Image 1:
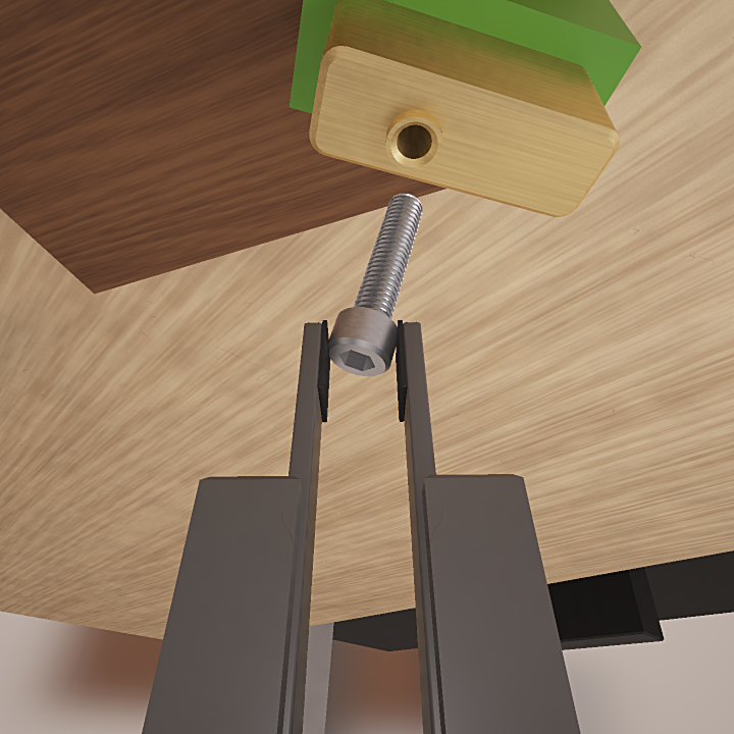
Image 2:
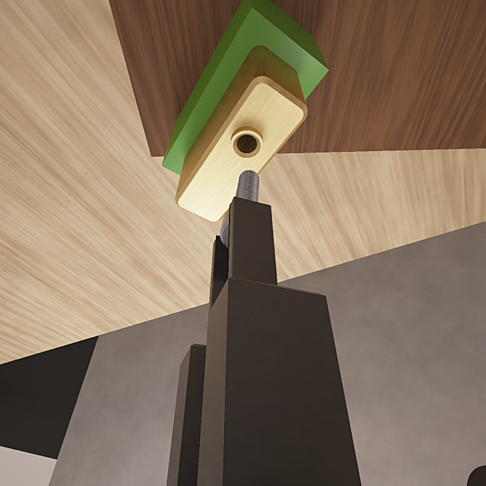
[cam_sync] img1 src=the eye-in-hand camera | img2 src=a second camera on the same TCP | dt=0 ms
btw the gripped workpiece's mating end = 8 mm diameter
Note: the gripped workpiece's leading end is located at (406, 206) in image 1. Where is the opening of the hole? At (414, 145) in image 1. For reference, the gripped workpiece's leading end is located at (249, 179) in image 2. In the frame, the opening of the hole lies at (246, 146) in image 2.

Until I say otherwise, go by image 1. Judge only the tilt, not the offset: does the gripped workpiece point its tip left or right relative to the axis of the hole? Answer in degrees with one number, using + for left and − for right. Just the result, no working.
-12

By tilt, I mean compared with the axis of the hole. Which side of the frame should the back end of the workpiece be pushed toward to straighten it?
Right

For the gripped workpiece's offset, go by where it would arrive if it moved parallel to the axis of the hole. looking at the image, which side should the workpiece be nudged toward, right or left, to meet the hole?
right

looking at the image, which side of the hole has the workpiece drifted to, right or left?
left

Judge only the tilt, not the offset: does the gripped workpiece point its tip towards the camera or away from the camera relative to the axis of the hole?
Towards

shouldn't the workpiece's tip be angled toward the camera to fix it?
no

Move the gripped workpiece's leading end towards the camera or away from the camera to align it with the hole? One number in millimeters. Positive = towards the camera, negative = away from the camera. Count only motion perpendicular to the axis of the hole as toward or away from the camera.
0

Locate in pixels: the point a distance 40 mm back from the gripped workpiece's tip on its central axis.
(359, 352)

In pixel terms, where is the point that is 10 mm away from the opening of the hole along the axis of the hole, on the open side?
(414, 166)

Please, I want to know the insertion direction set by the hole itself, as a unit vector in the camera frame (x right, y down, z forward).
[0.05, -0.79, 0.61]

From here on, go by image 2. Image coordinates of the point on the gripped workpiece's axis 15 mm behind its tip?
(247, 195)

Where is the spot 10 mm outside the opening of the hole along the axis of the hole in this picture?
(246, 158)

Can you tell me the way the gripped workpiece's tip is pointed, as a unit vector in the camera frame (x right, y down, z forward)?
[0.05, -0.54, 0.84]

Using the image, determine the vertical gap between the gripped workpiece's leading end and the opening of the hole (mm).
27 mm

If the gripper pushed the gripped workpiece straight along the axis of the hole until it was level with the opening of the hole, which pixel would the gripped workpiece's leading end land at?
(249, 142)

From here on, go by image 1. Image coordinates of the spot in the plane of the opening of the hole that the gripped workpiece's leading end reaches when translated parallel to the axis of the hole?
(406, 143)
